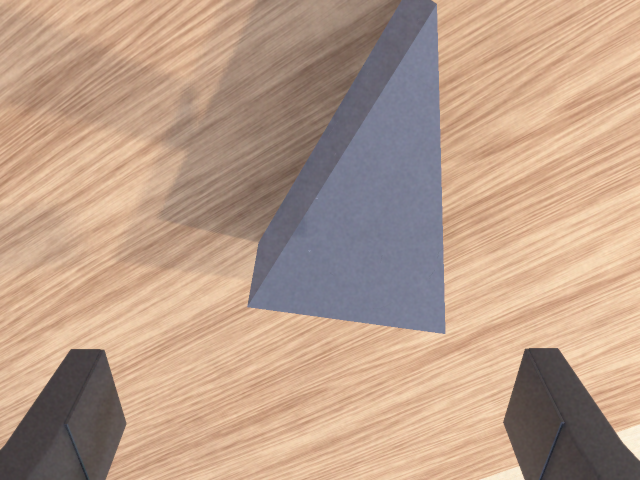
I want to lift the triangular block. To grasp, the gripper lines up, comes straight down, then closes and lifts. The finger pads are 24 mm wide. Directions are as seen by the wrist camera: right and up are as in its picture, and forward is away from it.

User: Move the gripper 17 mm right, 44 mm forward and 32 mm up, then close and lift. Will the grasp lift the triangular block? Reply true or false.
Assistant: false
